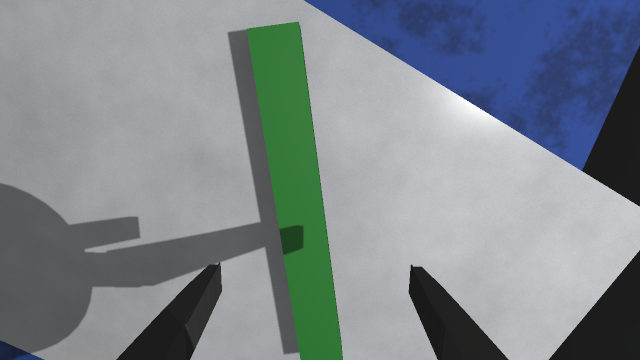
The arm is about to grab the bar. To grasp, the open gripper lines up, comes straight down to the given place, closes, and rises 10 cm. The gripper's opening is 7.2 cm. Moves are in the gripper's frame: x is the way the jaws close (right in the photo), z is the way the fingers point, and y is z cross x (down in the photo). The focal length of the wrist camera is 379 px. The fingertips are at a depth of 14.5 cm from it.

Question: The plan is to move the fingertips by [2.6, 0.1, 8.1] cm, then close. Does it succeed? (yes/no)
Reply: no

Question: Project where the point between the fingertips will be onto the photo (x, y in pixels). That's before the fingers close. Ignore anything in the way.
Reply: [360, 212]

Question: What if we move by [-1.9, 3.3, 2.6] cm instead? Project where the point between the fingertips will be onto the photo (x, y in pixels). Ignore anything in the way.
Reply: [274, 314]

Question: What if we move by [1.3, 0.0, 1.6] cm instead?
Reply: [346, 259]

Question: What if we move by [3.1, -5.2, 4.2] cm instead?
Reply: [384, 130]

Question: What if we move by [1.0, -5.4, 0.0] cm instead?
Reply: [344, 138]

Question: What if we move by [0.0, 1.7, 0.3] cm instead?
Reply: [315, 313]

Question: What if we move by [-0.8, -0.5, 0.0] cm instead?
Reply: [294, 266]

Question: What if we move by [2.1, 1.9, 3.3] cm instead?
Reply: [359, 279]

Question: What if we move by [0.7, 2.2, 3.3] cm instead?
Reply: [330, 284]
